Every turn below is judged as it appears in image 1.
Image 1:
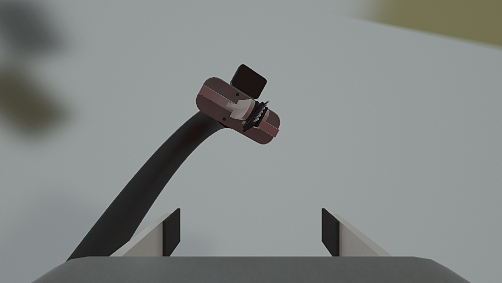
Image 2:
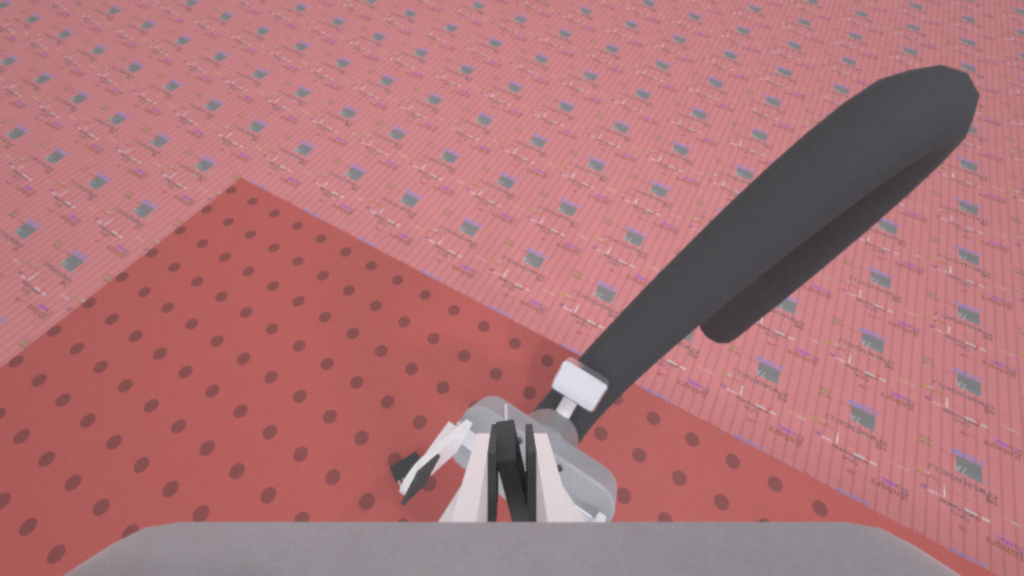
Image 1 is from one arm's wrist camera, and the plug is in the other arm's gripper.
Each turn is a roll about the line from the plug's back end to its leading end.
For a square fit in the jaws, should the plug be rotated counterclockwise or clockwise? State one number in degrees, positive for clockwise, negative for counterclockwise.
-9
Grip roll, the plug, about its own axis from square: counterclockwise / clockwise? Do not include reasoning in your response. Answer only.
Clockwise
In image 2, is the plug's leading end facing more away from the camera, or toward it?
Away
